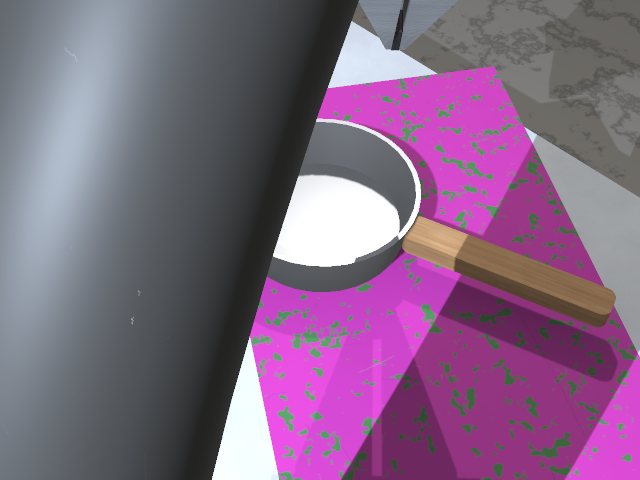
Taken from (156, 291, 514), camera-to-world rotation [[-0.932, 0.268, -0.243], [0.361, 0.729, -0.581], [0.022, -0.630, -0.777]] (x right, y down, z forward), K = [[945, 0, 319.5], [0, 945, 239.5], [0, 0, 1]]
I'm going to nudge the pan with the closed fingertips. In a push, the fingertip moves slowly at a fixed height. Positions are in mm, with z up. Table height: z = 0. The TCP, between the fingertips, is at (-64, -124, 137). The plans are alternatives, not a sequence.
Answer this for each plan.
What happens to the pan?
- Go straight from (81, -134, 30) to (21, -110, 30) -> It slides along with almost no turn.
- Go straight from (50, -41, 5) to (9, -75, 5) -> It slides along with almost no turn.
